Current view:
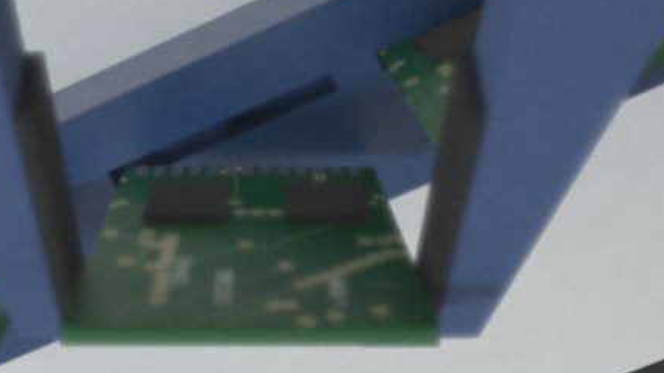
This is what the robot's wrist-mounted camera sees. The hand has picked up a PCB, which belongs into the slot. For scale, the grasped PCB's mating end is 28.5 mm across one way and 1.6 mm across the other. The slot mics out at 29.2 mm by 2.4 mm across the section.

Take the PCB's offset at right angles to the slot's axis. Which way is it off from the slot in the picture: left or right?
Right
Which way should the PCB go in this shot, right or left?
It should go left.
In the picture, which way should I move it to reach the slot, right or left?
left
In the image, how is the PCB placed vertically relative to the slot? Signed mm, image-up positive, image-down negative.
-3.5 mm
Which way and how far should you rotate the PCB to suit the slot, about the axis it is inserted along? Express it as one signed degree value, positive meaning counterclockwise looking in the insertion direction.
+24°
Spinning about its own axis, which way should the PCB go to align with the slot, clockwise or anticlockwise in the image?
It should go anticlockwise.
